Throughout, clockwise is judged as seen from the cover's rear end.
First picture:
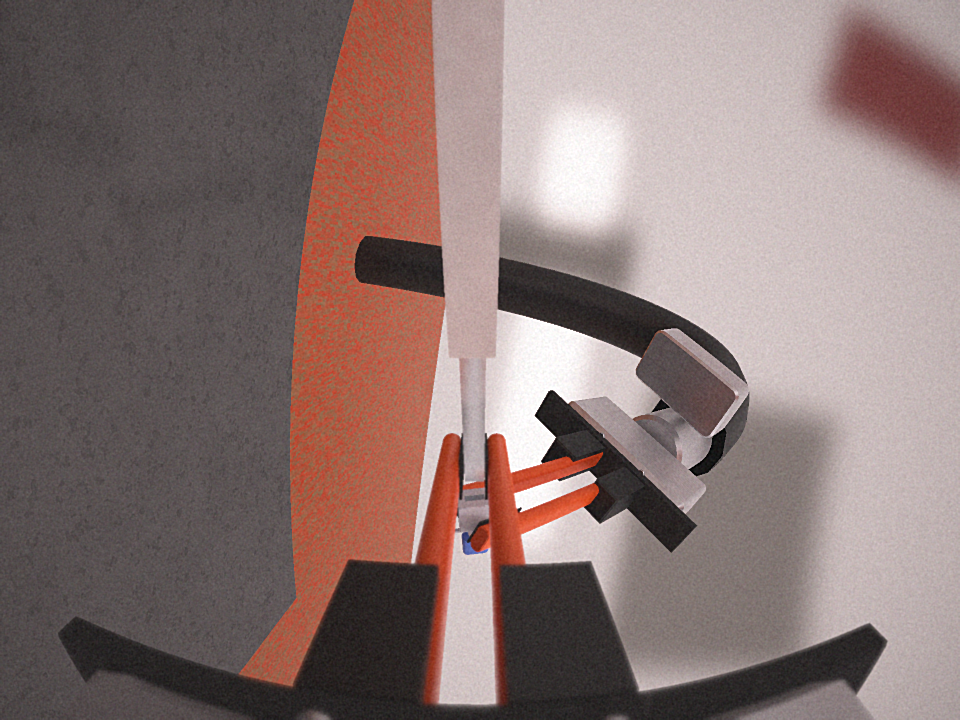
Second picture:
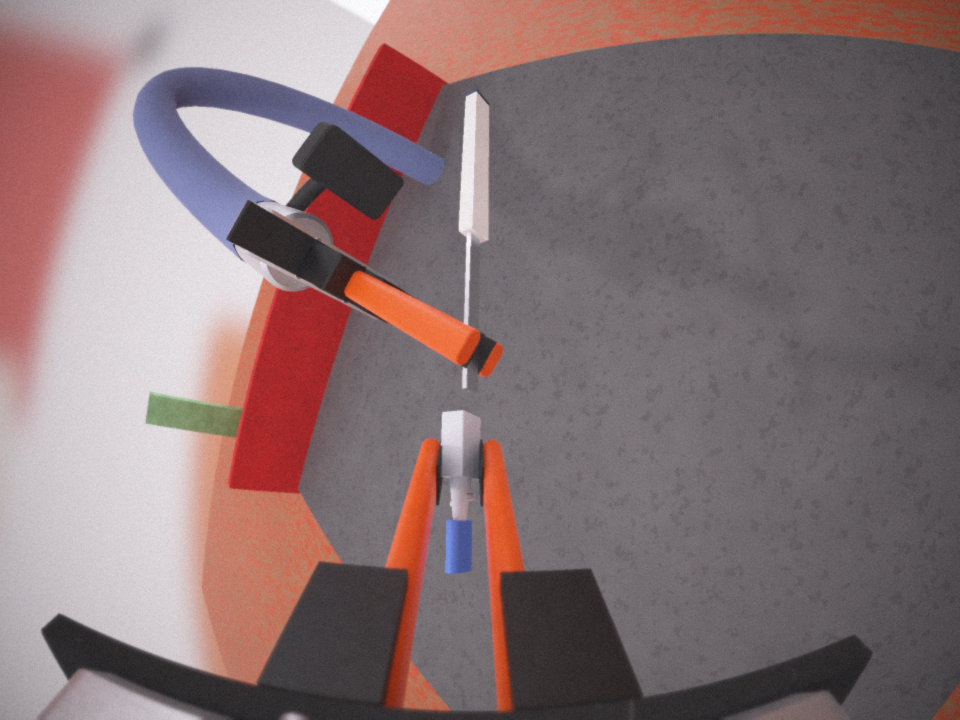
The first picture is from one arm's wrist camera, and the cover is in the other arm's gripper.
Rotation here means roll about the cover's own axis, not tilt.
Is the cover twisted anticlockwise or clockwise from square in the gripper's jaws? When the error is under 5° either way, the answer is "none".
anticlockwise

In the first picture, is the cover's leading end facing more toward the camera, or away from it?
toward

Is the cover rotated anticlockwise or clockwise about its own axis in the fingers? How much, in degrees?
anticlockwise, 28°
